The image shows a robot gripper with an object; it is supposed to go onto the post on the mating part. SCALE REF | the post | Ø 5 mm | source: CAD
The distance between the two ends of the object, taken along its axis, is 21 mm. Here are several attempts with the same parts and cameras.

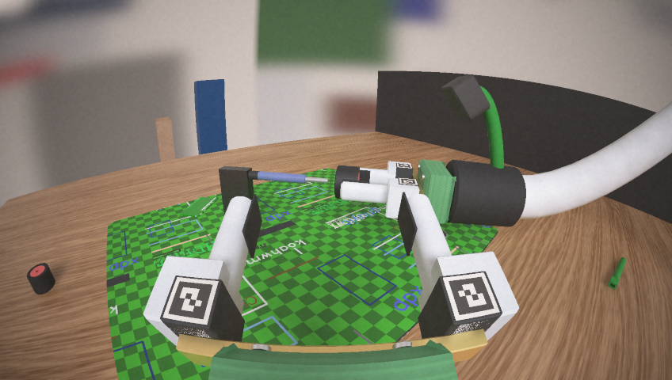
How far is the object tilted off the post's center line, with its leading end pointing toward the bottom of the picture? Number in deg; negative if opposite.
0.0

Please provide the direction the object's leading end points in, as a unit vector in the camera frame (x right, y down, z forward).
[-0.98, -0.09, 0.15]

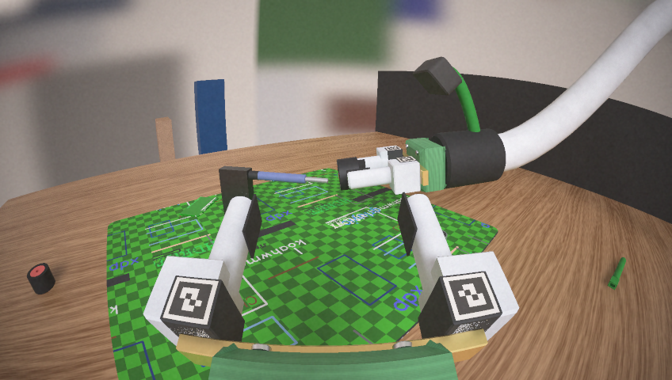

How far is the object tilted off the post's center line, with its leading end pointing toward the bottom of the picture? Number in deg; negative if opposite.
+12.7

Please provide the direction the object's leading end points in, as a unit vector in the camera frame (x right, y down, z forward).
[-0.99, 0.14, 0.00]

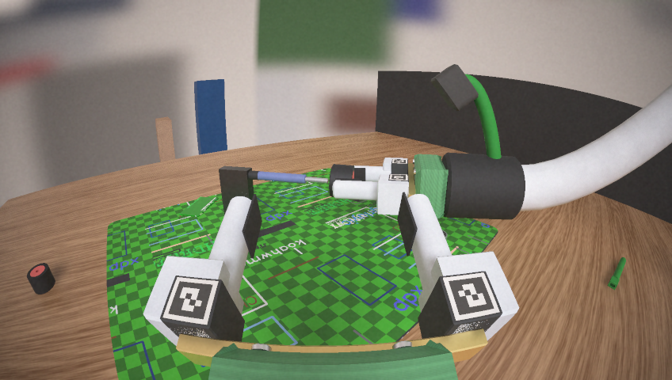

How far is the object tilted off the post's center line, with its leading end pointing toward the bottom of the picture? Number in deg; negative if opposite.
0.0

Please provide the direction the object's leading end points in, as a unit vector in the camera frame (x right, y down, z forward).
[-0.98, -0.09, 0.15]

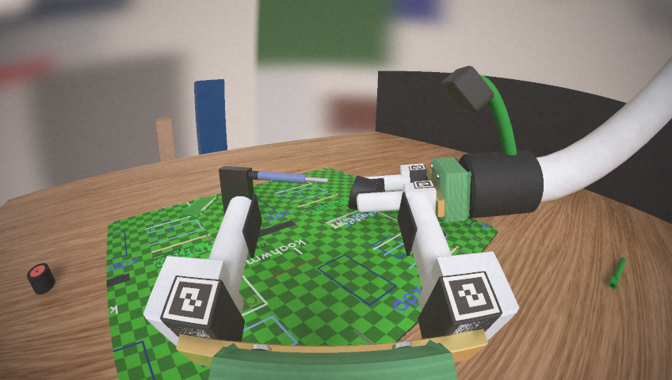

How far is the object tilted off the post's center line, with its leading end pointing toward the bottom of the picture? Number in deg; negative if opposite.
-10.4

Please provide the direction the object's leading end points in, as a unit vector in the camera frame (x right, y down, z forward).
[-0.95, -0.26, 0.15]

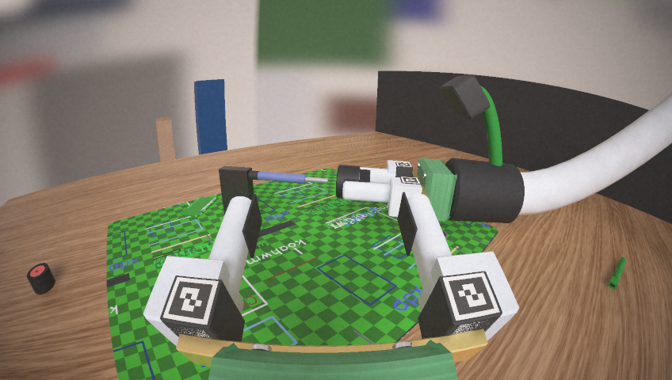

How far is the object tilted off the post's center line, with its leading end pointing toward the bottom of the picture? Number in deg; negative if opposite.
+0.8

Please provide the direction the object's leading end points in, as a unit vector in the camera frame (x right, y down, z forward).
[-0.99, -0.07, 0.11]

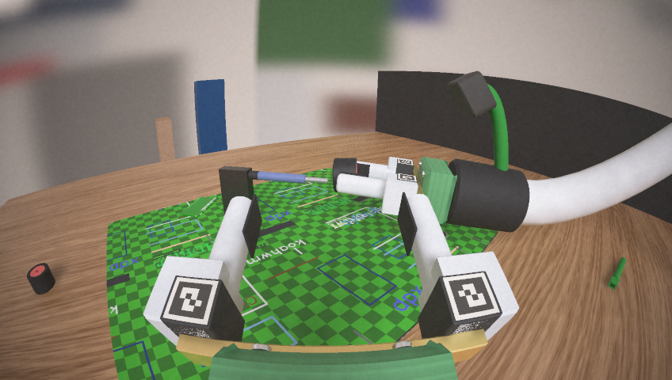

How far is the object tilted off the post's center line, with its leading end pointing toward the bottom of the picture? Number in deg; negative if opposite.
+4.4

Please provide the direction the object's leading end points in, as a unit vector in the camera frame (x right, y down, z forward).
[-0.99, -0.01, 0.13]
